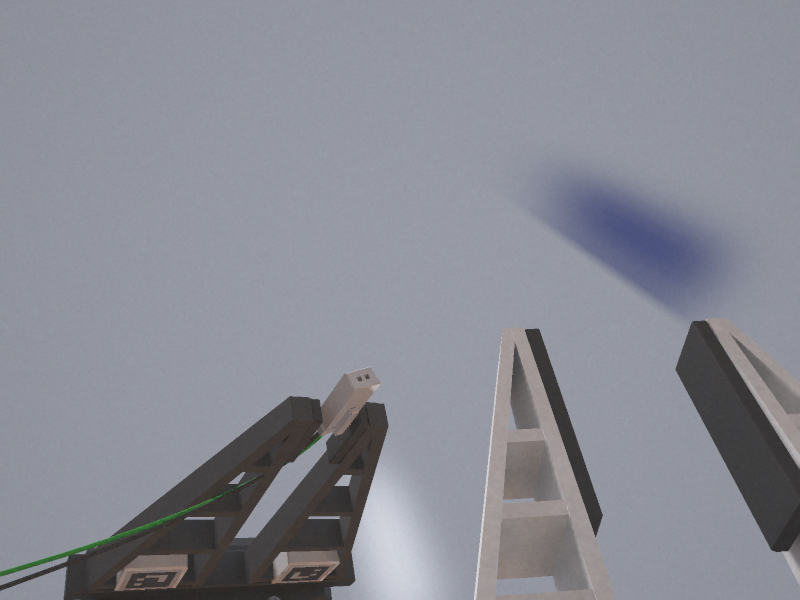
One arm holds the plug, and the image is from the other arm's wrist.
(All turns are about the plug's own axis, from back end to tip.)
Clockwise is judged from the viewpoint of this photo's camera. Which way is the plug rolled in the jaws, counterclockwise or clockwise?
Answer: counterclockwise
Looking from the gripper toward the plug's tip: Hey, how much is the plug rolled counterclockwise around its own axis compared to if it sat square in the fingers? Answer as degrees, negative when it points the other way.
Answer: -22
